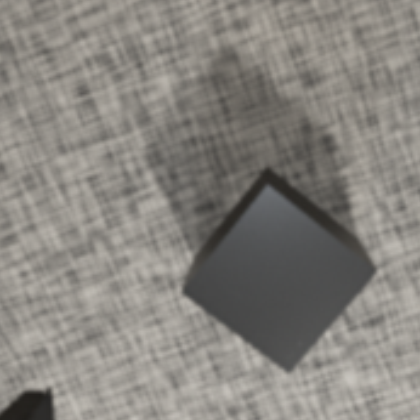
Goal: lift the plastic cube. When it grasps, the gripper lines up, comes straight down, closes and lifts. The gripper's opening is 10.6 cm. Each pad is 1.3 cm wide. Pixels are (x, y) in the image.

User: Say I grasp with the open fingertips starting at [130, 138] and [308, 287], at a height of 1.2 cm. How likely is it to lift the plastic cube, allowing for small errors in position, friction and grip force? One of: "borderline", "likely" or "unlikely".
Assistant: unlikely
